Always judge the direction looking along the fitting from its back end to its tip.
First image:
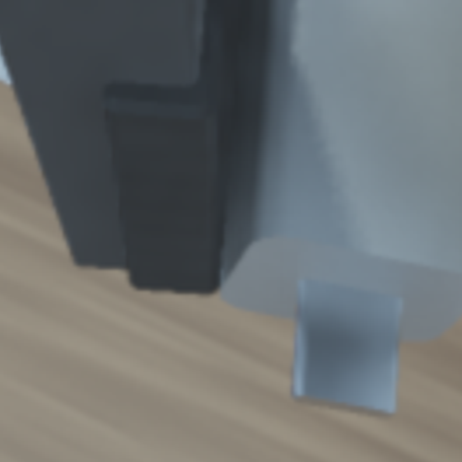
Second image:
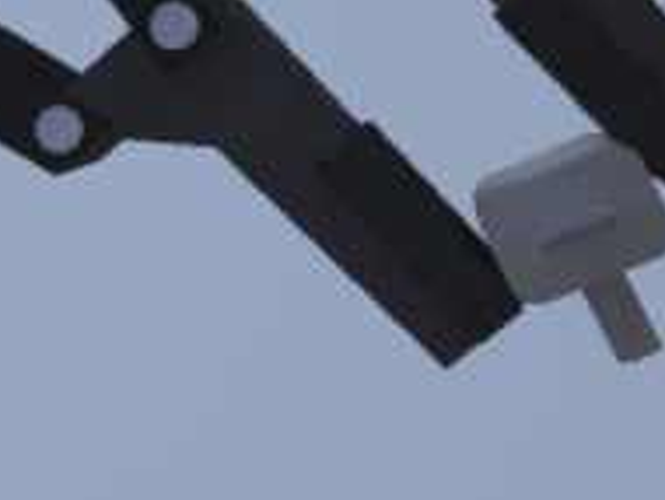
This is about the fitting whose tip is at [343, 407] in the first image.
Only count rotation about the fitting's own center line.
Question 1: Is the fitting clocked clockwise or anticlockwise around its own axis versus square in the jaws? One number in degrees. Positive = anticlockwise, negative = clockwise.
16
